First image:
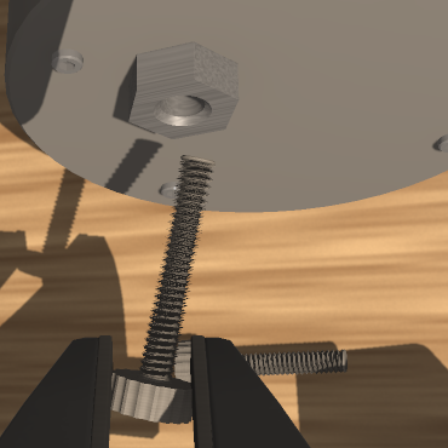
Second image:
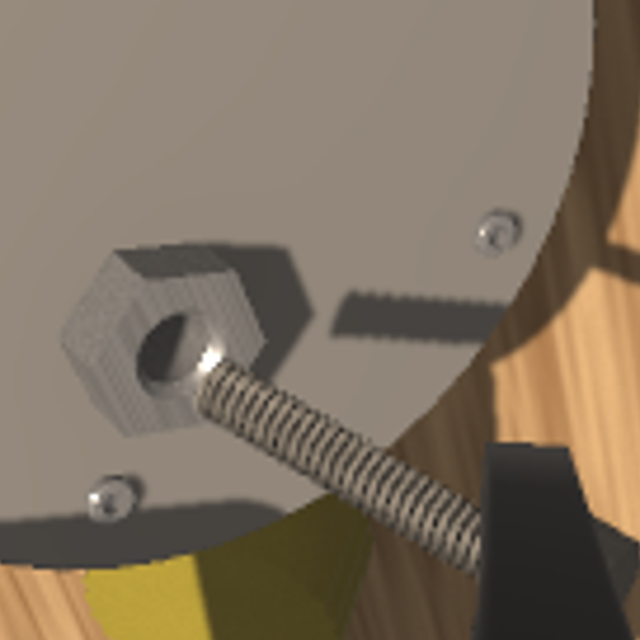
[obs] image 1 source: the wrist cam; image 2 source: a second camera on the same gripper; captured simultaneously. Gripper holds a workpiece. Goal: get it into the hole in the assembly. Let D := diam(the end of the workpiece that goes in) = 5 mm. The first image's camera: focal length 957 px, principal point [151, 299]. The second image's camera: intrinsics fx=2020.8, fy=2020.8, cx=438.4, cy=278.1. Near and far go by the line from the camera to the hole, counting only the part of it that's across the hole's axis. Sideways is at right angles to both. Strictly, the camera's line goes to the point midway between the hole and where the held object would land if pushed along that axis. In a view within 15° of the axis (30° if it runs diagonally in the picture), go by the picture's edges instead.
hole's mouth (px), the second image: [180, 354]
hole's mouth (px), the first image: [182, 111]
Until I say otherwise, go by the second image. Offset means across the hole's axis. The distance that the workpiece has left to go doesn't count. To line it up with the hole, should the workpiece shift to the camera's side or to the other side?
the other side
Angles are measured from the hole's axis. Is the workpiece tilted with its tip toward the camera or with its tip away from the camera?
It's tilted 23° with its tip toward the camera.
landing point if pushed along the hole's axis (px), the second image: [161, 338]
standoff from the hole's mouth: 8.3 mm
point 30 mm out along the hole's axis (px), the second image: [385, 543]
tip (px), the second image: [212, 385]
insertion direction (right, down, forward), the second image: [-0.57, -0.42, 0.71]
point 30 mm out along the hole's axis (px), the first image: [185, 316]
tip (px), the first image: [198, 158]
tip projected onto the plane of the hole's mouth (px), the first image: [197, 104]
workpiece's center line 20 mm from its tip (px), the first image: [169, 304]
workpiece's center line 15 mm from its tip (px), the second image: [371, 479]
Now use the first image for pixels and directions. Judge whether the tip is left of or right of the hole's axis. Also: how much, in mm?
right, 2.1 mm
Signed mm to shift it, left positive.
2.1 mm
